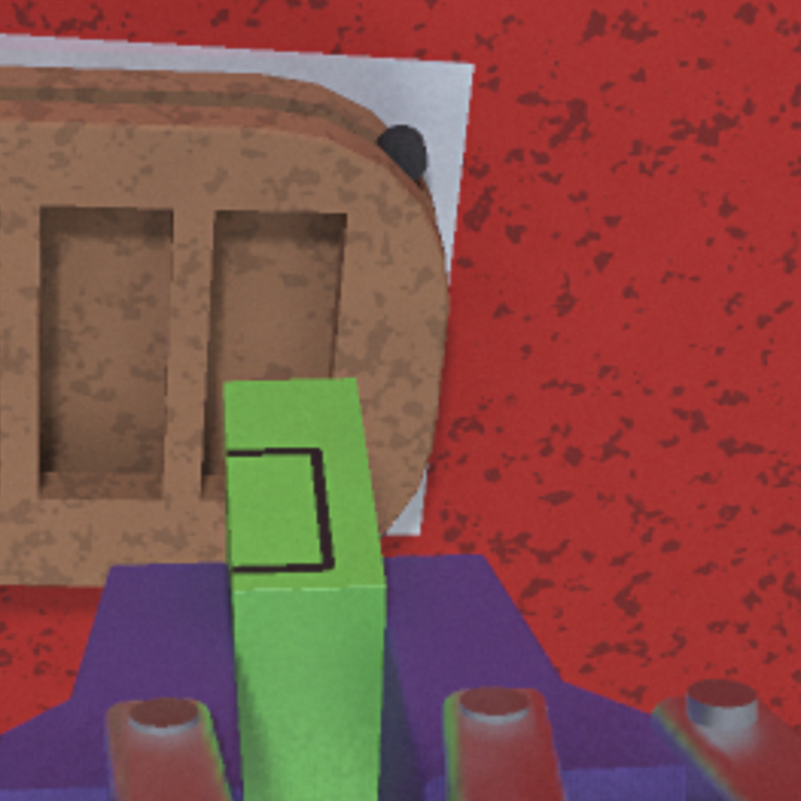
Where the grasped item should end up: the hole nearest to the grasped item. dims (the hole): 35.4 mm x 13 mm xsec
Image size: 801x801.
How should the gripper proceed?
Turn the grasped item 3 deg clockwise, as seen from its rear end. Then guide it straight in.

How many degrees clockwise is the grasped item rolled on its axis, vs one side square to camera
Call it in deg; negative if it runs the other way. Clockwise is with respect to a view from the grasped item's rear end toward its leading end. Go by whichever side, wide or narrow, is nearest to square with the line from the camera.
4

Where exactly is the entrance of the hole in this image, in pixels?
(270, 362)

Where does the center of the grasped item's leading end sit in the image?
(288, 534)

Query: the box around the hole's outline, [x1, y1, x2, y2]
[199, 209, 347, 502]

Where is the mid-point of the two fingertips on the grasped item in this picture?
(299, 669)

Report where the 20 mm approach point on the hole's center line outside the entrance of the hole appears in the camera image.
(281, 484)

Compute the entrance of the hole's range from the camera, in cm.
21.1 cm

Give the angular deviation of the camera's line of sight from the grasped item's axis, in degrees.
39 deg

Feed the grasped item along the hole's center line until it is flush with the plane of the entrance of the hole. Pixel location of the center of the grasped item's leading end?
(274, 363)
